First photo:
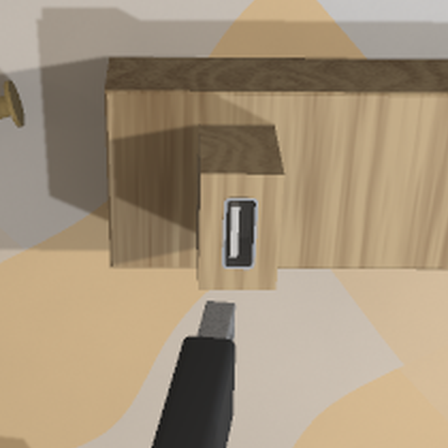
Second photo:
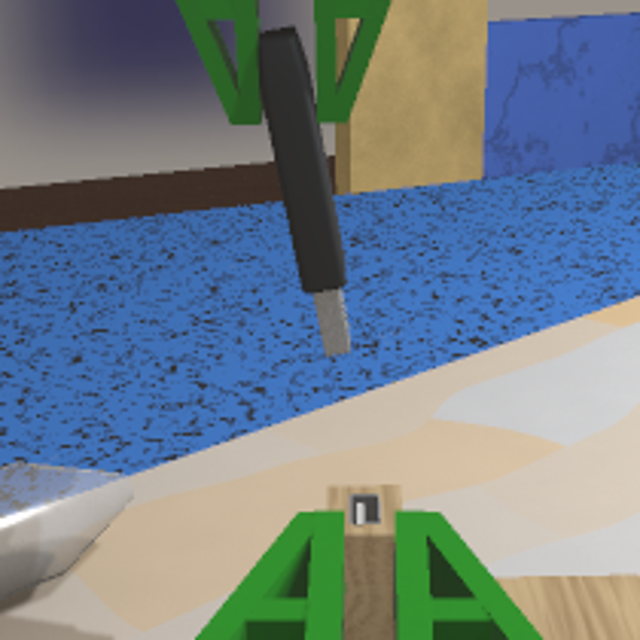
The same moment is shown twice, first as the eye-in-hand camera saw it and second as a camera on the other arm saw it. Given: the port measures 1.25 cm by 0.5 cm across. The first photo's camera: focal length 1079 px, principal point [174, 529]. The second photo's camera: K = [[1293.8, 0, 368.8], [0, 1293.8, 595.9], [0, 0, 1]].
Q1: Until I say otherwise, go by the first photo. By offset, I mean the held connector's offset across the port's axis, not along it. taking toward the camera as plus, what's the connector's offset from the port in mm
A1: -0.7 mm
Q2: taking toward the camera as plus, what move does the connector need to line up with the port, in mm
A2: +0.7 mm
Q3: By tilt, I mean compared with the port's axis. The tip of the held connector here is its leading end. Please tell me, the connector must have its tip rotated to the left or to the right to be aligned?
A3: To the left.
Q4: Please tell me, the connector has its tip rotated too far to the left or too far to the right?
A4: Too far to the right.
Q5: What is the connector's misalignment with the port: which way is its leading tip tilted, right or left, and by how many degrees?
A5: Right, 10 degrees
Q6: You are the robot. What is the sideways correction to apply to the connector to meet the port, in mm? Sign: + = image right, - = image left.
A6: +4.7 mm
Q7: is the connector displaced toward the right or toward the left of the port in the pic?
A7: toward the left
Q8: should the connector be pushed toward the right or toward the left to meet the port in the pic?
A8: toward the right
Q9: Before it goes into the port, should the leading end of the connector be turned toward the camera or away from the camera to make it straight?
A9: away
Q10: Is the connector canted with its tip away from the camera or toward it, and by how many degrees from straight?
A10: Tip toward the camera, 2°
